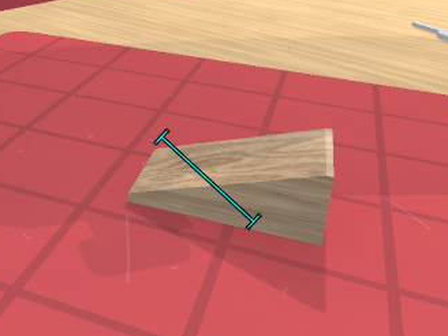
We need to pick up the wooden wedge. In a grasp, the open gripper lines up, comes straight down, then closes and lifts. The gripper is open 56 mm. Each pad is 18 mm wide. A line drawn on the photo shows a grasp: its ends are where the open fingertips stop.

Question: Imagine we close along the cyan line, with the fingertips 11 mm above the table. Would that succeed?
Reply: No
